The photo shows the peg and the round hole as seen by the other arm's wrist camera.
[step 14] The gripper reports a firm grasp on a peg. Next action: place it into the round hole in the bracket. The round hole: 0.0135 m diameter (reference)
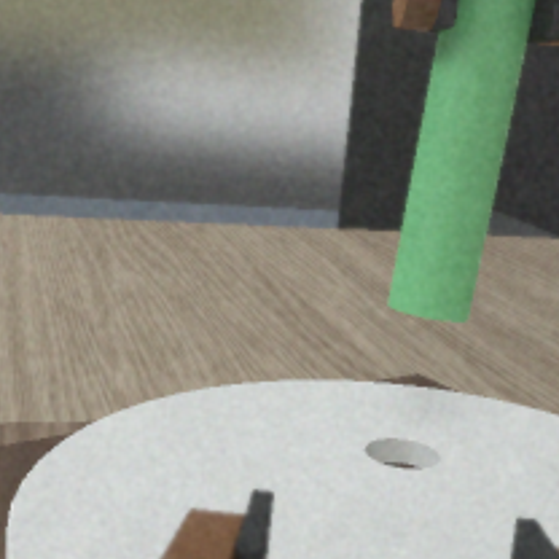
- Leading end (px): (427, 312)
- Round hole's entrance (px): (402, 453)
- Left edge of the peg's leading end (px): (387, 304)
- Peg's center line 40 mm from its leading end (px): (479, 54)
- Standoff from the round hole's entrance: 28 mm
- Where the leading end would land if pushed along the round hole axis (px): (405, 470)
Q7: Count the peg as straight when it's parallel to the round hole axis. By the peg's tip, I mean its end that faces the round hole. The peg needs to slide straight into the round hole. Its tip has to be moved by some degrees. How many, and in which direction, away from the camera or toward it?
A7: 6 degrees, away from the camera.
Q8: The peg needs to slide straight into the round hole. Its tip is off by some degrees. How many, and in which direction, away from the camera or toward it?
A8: 6 degrees, toward the camera.
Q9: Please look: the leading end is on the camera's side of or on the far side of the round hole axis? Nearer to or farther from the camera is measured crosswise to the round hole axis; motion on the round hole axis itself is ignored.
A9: Camera's side
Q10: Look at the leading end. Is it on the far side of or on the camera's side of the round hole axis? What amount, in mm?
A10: Camera's side, 8 mm
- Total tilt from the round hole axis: 7°
